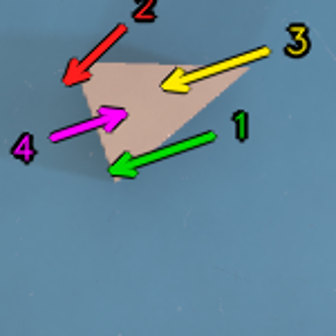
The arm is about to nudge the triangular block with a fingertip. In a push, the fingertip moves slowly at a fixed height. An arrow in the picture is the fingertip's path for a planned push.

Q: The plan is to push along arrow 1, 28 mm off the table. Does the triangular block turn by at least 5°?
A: Yes
